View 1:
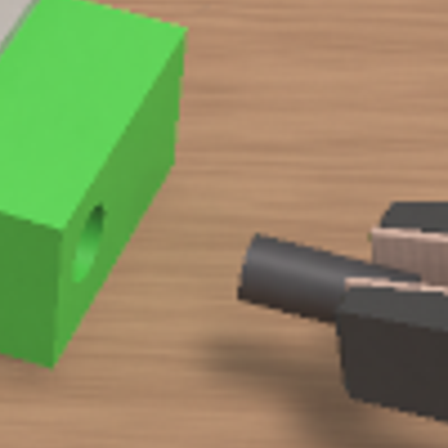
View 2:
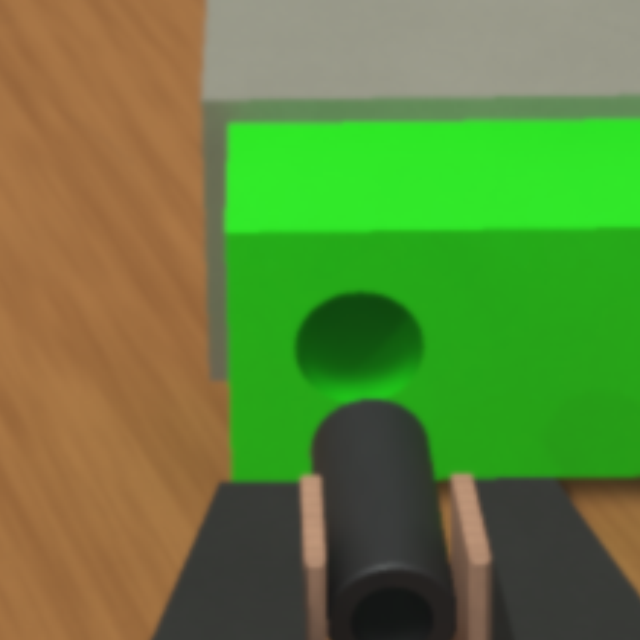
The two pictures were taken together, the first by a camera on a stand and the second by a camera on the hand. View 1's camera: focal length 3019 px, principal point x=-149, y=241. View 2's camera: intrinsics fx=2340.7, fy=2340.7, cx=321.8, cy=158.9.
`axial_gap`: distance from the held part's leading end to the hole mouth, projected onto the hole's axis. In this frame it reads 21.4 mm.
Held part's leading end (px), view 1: x=248, y=267
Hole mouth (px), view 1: x=89, y=243
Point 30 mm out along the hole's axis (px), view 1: x=310, y=310
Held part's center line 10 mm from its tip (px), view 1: x=325, y=287
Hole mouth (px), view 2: x=359, y=347
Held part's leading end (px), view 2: x=369, y=449
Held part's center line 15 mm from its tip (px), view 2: x=385, y=567
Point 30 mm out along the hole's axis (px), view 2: x=374, y=564
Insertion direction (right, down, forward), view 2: [-0.02, -0.44, 0.90]
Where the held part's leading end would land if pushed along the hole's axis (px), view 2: x=359, y=305
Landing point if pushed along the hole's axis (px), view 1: x=90, y=220
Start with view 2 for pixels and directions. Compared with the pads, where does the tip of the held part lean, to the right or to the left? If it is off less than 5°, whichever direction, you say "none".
none
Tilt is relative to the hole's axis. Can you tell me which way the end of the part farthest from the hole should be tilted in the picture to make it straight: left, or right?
Left
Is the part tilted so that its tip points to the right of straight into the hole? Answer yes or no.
no
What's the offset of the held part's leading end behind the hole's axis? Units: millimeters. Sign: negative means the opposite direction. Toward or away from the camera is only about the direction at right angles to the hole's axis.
-4.0
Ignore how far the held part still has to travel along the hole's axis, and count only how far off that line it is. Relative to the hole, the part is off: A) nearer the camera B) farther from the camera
A
